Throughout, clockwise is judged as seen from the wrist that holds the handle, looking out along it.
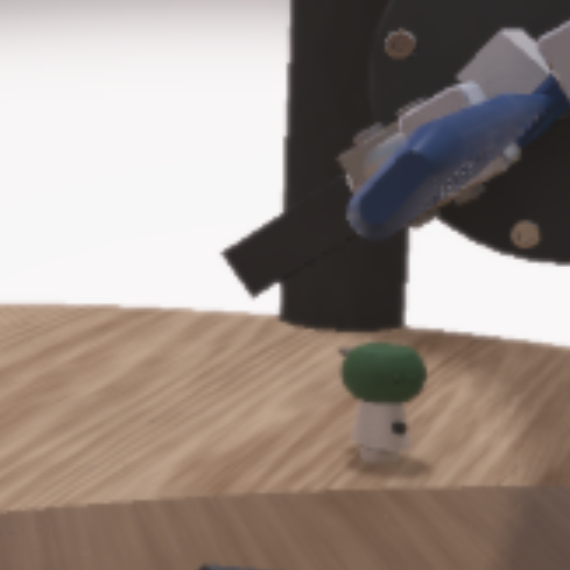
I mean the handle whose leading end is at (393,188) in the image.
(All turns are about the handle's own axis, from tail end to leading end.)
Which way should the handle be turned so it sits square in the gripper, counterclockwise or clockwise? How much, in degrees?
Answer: 16 degrees counterclockwise

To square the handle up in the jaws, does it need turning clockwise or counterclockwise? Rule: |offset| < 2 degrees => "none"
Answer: Counterclockwise
